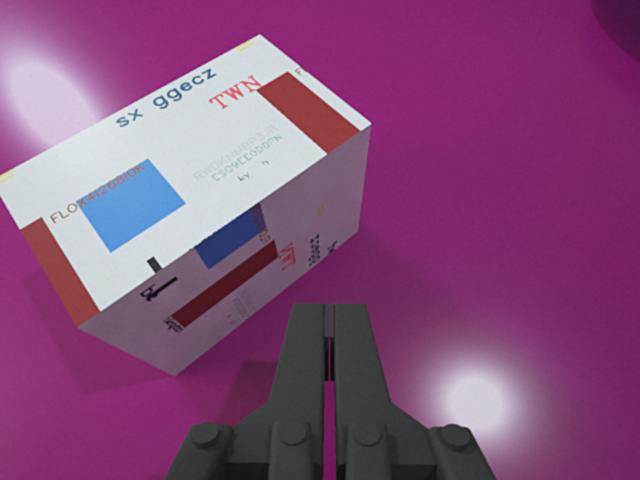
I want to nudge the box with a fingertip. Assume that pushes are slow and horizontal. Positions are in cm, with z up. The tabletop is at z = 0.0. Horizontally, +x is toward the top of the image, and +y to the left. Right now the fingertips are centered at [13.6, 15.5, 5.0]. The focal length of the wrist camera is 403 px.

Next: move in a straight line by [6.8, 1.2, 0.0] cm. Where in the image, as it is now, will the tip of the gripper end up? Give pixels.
[295, 144]

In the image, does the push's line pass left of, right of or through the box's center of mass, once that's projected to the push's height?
Right of it

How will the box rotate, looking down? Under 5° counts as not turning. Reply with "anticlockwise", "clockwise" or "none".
anticlockwise

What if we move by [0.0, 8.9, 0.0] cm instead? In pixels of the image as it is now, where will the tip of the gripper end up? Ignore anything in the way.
[25, 326]

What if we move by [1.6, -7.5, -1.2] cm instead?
[557, 285]

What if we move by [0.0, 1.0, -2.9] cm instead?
[299, 348]

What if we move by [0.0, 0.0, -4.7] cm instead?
[329, 359]

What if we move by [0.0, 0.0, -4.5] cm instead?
[329, 357]

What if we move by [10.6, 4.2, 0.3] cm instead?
[221, 66]

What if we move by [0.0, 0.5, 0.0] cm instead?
[312, 325]

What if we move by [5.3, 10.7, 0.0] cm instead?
[24, 181]
